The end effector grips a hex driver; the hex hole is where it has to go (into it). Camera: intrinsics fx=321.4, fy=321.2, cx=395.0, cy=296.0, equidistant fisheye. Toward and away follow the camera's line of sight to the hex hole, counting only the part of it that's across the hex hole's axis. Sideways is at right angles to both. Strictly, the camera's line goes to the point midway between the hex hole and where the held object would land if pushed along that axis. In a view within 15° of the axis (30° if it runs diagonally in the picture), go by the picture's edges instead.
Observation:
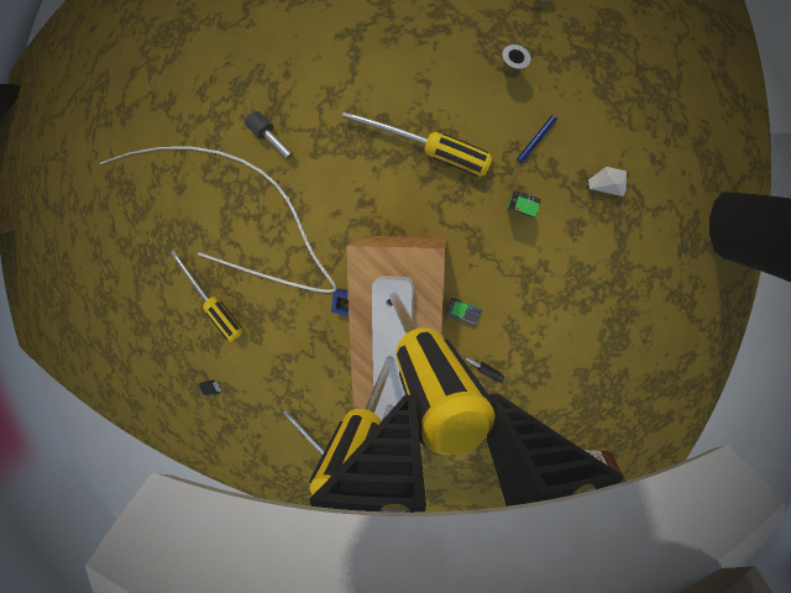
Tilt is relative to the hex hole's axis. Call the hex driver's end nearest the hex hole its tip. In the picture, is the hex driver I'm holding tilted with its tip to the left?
Yes
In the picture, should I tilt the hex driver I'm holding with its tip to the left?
No
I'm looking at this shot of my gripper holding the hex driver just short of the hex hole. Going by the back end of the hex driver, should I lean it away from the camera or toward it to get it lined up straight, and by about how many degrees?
Away from the camera, 9°
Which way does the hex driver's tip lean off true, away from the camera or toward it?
Away
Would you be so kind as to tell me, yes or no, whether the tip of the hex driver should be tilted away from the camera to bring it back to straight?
No
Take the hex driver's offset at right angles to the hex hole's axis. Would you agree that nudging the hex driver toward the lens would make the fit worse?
Yes
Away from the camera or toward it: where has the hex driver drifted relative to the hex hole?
Toward it
